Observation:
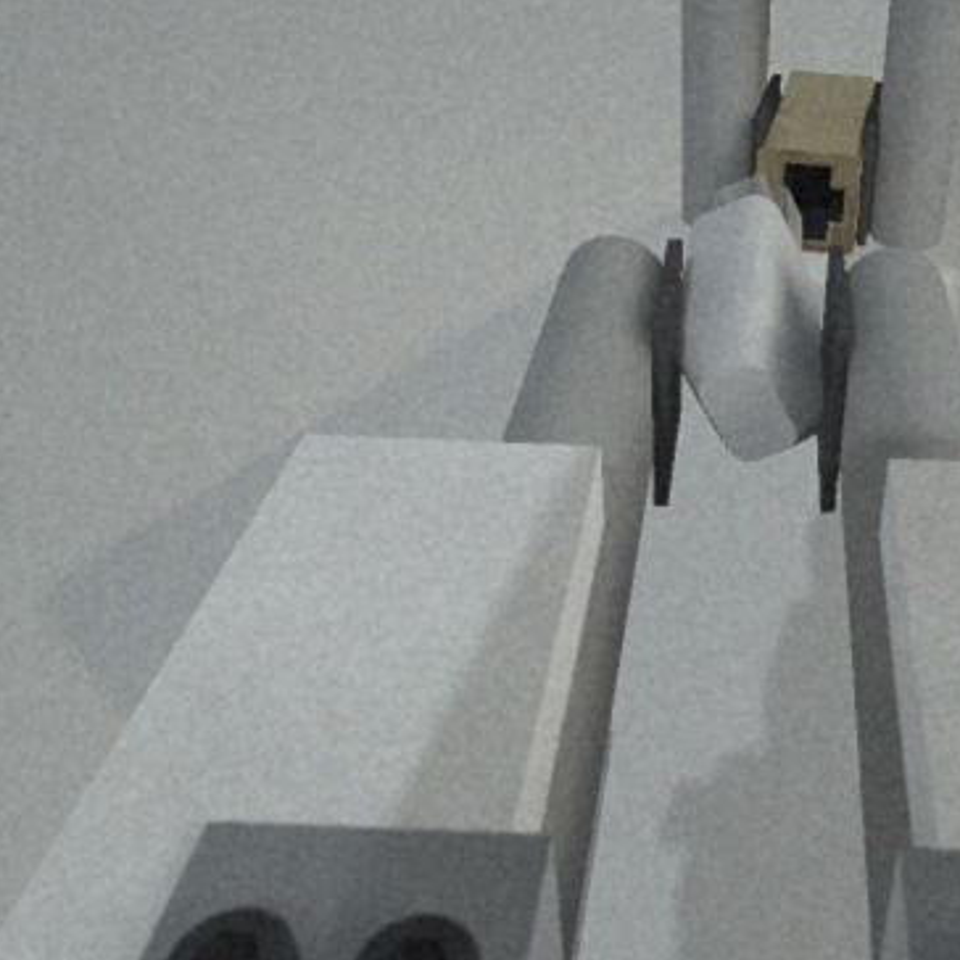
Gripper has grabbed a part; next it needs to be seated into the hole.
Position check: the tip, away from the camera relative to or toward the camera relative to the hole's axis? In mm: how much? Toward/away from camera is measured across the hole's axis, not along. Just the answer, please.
toward, 2.4 mm
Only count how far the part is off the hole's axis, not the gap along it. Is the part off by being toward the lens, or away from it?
Toward the lens, 2.4 mm.
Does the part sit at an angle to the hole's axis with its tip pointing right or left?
left
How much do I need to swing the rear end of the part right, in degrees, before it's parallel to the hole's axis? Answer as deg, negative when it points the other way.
-7
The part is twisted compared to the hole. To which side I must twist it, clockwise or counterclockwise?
Clockwise
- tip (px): [757, 216]
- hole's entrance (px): [806, 202]
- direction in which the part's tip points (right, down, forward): [0.01, -0.53, 0.85]
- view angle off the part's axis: 24°
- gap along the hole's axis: 15.4 mm
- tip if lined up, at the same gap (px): [794, 244]
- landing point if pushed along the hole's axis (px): [772, 175]
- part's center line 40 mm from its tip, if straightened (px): [705, 360]
